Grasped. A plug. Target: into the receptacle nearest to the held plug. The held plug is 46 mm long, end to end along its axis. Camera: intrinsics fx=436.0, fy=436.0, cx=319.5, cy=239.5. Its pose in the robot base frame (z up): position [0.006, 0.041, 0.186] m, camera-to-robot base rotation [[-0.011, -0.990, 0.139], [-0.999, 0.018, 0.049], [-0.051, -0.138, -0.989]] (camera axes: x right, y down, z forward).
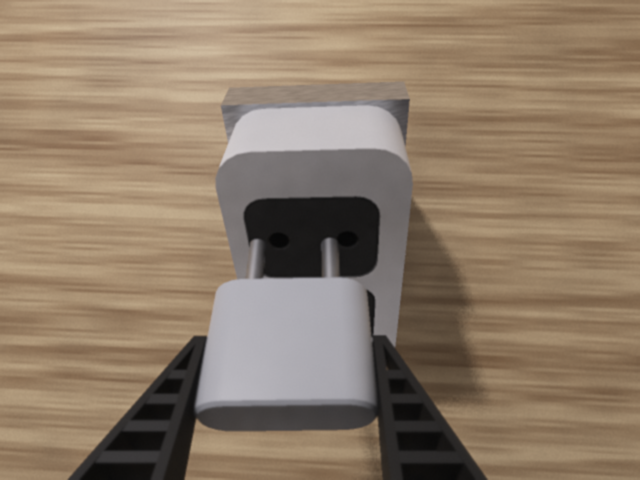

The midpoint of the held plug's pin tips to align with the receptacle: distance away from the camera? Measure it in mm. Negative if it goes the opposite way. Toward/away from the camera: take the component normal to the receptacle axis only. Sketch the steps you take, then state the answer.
Tip at [294, 242], receptacle at [313, 240]
Gap along the axis ≈ 4.3 mm
Pushed straight in, it lands at [295, 232]
Its miss has a component of 6.6 px nearer to the camera
Scale that way ≈ 2.78 px/mm
Offset = 6.6 / 2.78 = 2.4 mm
Answer: 2.4
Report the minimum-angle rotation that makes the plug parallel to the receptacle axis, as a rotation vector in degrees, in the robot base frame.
[-1, 7, -1]
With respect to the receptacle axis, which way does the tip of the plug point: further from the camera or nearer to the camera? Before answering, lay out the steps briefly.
If it were straight, the plug would be seen about 41° from end-on
It's seen about 48° from end-on
Its rear end leans 48 - 41 = 7° further from the camera, so its tip points nearer to the camera
Answer: Nearer
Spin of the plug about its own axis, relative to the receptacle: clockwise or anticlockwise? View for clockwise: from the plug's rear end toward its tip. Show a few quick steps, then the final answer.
Across its tip, its midline runs from [250, 243] to [337, 242]
Matched to the receptacle, that would run from [250, 244] to [337, 241]
So it's rolled about 2° clockwise
Answer: Clockwise
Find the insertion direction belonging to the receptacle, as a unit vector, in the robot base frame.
[0.75, 0.00, -0.67]
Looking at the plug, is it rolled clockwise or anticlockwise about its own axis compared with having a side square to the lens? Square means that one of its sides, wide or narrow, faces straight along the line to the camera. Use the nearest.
Anticlockwise
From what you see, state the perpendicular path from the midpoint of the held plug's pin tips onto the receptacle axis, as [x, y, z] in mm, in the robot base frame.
[-2.0, -4.7, -2.2]
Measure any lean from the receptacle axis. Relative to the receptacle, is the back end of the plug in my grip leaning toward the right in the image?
Yes
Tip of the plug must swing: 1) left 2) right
2
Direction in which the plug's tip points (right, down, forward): [-0.01, -0.73, 0.68]
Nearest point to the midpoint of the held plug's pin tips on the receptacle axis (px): [312, 251]
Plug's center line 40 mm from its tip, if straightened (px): [279, 375]
